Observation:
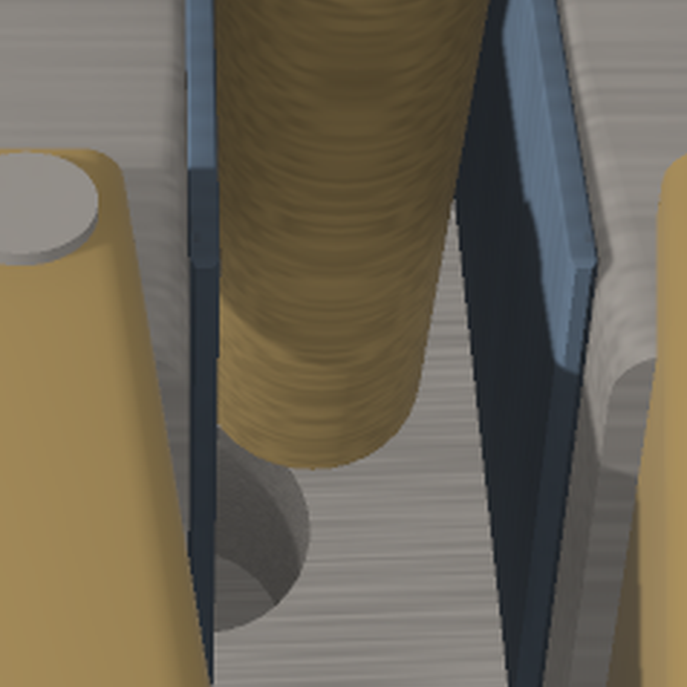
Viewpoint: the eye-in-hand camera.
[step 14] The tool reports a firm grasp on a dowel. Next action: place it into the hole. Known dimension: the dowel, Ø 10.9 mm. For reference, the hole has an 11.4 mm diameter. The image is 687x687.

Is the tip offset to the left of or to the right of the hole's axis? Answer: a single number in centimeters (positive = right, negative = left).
+0.42

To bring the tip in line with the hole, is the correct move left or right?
Left

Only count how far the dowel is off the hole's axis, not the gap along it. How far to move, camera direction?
4.0 mm toward the camera.

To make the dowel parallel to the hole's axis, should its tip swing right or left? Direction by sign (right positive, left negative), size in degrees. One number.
-2

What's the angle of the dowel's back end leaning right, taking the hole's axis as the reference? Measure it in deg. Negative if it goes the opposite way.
-2

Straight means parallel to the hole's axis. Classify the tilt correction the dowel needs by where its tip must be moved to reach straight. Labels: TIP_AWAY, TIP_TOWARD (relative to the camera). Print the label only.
TIP_AWAY

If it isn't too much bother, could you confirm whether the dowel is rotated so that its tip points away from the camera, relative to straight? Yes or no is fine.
No
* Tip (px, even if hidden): (308, 375)
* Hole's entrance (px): (202, 527)
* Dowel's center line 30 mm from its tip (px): (340, 66)
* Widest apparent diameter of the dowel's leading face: 178 px
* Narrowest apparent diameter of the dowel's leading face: 161 px
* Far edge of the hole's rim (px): (218, 426)
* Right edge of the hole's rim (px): (309, 544)
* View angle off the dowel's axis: 25°
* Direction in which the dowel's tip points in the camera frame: [0.00, 0.50, 0.86]
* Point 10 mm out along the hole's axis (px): (209, 462)
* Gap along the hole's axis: 1.36 cm
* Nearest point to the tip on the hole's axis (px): (212, 437)
